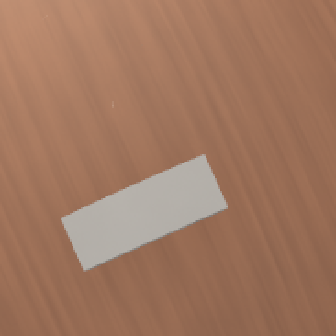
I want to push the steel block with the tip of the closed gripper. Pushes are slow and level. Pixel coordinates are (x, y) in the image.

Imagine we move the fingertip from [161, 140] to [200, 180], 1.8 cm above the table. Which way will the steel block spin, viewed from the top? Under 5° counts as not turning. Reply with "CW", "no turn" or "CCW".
CW
